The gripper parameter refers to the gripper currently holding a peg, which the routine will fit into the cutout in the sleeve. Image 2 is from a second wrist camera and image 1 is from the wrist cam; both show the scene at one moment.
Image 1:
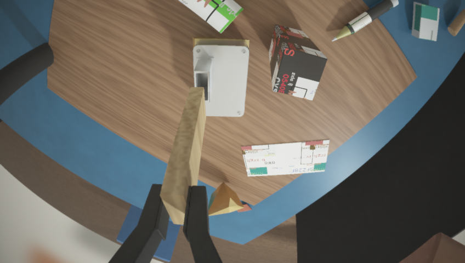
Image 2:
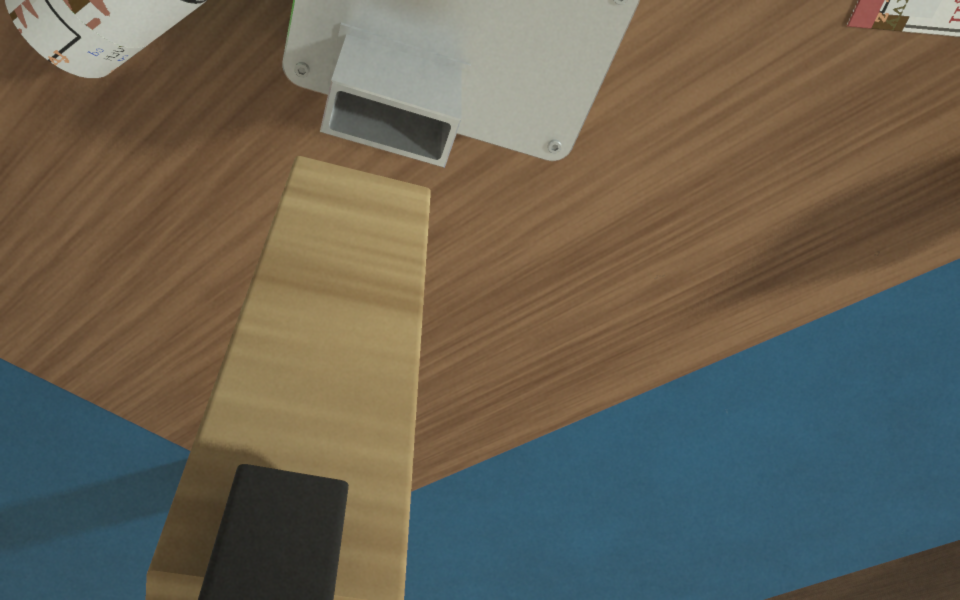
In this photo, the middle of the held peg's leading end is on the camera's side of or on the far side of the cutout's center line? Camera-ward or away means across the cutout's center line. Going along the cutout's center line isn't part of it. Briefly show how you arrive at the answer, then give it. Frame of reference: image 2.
Image 2: leading end at (359, 192), cutout at (390, 126)
Image 1: leading end at (198, 103), cutout at (202, 87)
Let g be the gap along the axis, d the offset away from image 2's camera, and s the offset to the right in image 2
s ≈ -3.8 mm
In image 2 it looks 14.1 mm out along the axis: 0.45 g + 0.89 d + 0.02 s = 14.1
In image 1 it looks 0.1 mm across the axis (right is positive): -0.95 d + 0.31 s = 0.1
Solving: g = 34.2 mm, d = -1.3 mm
Final answer: Camera's side

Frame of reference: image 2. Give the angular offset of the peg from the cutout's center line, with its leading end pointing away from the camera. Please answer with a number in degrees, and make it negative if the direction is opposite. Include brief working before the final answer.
If it were straight, the peg would be seen about 32° from end-on
It's seen about 32° from end-on
Its tail end leans 32 - 32 = 0°
Final answer: 0

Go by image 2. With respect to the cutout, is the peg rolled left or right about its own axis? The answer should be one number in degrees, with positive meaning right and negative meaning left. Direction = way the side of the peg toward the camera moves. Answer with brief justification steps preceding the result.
Across its leading end, its midline runs from (291, 176) to (425, 208)
Matched to the cutout, that would run from (292, 174) to (425, 210)
So it's rolled about 2° left
Final answer: -2

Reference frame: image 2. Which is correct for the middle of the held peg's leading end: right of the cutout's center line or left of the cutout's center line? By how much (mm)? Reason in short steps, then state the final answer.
Leading end at (359, 192), cutout at (390, 126)
Gap along the axis ≈ 34.2 mm
Pushed straight in, it lands at (375, 117)
Its miss has a component of 16.3 px left
Scale that way ≈ 4.24 px/mm
Offset = 16.3 / 4.24 = 3.8 mm
Final answer: Left, 3.8 mm
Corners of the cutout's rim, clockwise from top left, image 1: (195, 73), (207, 73), (208, 100), (197, 100)
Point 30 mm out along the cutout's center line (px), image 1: (198, 104)
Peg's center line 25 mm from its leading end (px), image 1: (194, 123)
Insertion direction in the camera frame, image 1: [-0.02, -0.63, 0.77]
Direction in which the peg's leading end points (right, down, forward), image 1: [-0.02, -0.63, 0.77]
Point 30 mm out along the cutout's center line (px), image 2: (379, 191)
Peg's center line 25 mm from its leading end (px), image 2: (344, 266)
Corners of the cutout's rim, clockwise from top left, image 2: (336, 89), (452, 124), (439, 161), (327, 128)
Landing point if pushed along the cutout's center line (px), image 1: (203, 83)
